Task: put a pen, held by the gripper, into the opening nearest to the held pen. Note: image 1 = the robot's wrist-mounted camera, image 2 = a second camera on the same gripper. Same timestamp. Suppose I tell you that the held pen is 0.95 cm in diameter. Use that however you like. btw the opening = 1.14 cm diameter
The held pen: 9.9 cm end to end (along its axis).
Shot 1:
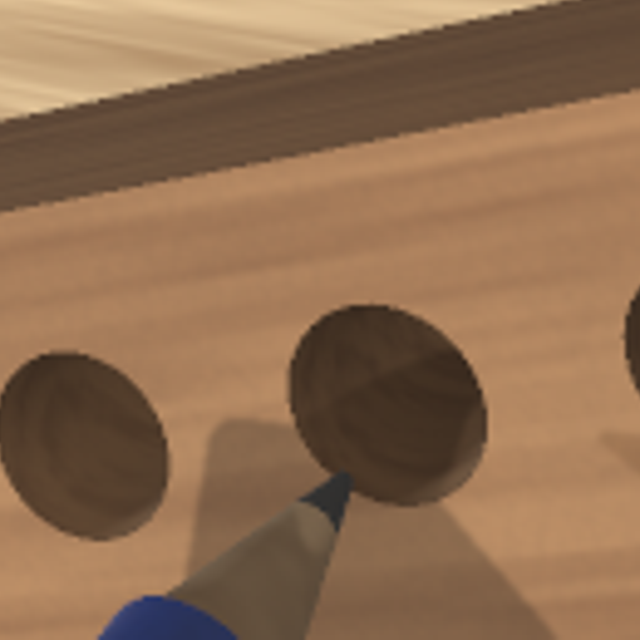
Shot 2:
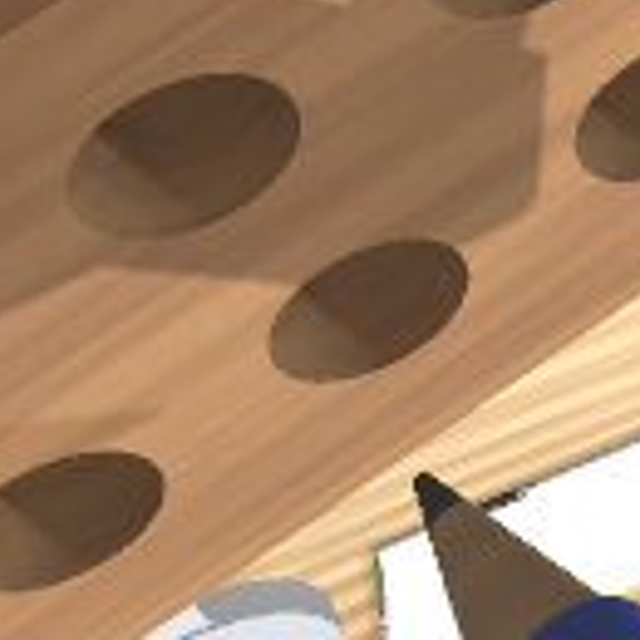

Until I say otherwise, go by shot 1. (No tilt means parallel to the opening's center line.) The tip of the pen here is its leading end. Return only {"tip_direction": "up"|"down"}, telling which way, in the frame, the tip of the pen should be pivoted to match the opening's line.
{"tip_direction": "down"}
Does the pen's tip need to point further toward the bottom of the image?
Yes
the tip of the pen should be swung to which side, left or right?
left
